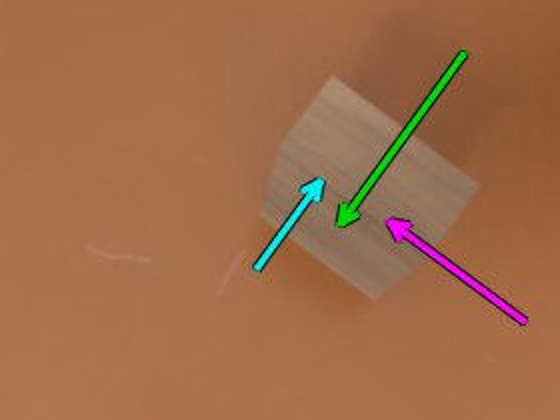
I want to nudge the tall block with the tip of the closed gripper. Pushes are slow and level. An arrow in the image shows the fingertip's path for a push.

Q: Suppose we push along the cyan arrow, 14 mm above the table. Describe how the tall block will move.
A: It slides, and turns clockwise by about 25° (seen from above).
